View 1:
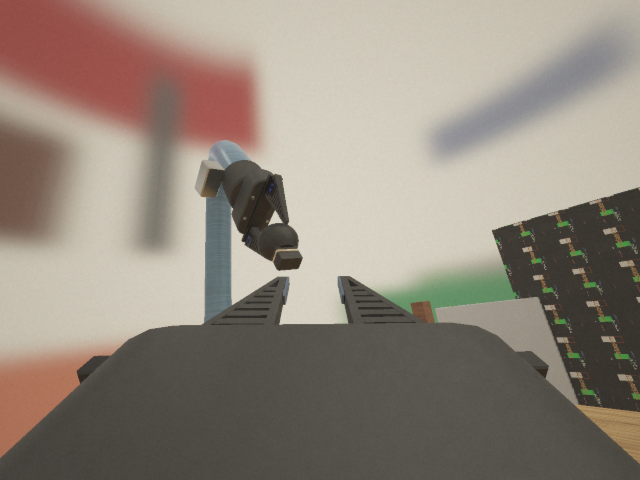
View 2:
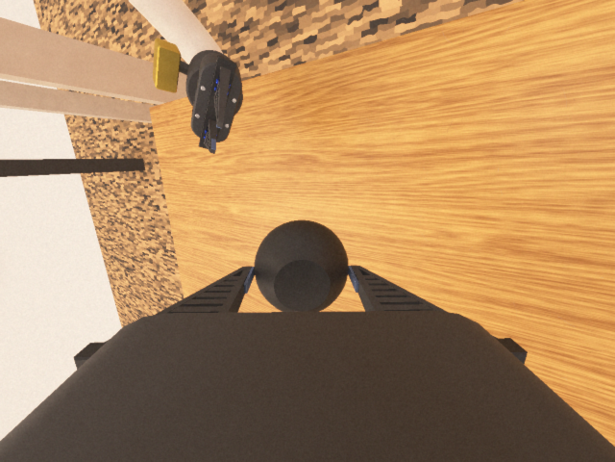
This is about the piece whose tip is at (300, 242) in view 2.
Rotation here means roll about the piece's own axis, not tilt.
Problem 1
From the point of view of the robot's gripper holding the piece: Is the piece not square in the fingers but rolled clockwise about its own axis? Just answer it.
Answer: yes
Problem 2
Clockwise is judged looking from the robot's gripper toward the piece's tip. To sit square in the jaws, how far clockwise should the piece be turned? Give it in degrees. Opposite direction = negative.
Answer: -8
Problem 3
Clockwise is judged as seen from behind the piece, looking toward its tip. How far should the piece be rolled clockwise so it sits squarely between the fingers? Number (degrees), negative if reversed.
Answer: -8
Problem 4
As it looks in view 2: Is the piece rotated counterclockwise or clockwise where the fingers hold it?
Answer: clockwise
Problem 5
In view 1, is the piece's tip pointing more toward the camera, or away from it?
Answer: toward
